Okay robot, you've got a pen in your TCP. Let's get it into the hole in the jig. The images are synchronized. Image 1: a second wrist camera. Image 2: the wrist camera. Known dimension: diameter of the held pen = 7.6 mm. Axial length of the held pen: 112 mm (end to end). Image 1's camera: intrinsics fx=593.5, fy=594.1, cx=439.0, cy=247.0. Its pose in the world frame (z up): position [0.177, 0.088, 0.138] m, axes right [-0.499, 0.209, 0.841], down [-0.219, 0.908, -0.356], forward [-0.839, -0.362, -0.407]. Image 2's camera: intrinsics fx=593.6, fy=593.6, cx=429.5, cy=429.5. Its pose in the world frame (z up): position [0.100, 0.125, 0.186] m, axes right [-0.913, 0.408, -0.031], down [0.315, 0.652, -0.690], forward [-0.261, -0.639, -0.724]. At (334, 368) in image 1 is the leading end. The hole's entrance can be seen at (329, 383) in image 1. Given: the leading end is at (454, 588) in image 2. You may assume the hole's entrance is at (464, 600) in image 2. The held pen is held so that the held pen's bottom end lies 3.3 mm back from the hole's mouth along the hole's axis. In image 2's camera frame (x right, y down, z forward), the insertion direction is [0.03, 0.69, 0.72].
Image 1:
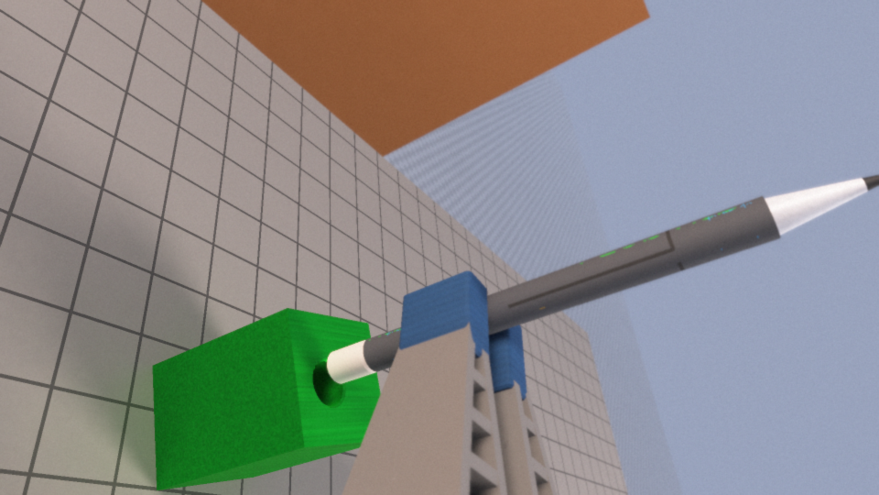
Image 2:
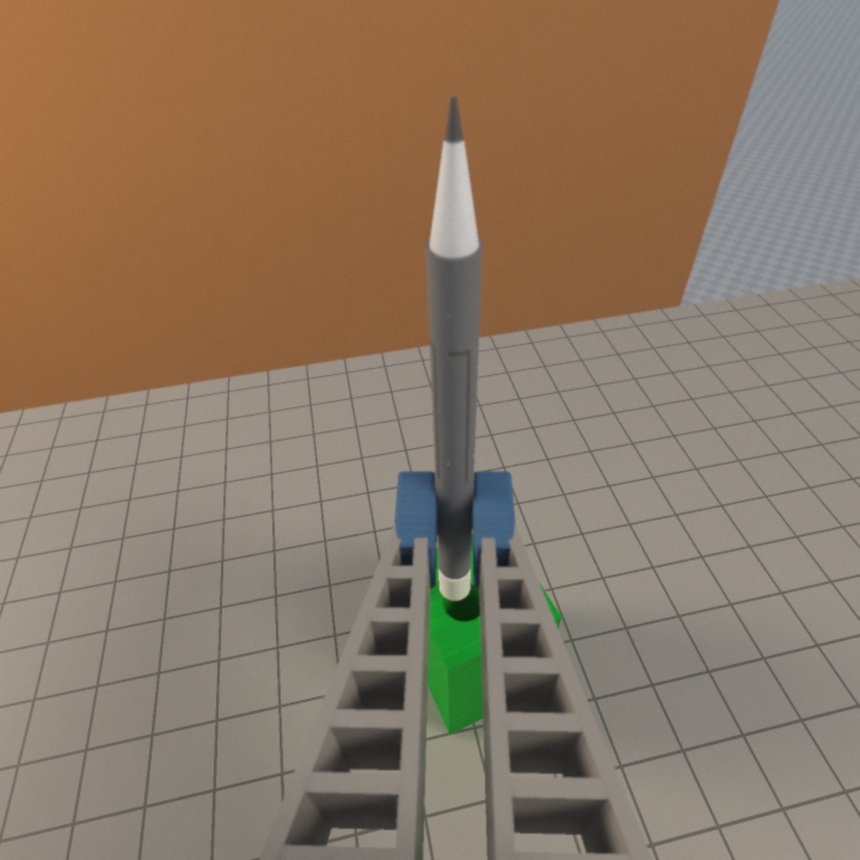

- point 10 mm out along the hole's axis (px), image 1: (363, 371)
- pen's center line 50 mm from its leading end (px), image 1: (529, 300)
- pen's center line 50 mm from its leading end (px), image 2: (454, 458)
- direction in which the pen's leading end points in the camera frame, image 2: [0.03, 0.68, 0.73]
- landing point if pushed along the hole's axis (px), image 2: (454, 594)
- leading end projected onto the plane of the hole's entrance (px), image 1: (324, 372)
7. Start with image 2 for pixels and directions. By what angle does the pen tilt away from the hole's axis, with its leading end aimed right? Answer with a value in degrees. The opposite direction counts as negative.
0
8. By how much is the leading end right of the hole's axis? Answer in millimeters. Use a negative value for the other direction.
-2.4
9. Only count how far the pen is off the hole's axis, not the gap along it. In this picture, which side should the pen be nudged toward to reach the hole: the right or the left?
It should be nudged toward the right.
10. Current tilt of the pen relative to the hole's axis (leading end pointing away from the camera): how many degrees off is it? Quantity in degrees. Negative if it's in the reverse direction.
0
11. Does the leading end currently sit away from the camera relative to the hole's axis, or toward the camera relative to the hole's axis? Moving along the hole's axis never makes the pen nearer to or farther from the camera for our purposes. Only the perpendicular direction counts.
away
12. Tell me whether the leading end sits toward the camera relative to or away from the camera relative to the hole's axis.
away
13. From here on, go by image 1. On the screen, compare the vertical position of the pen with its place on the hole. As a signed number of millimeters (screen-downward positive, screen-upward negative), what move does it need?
+2.8 mm
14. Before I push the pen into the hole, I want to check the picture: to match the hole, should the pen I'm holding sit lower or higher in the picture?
lower
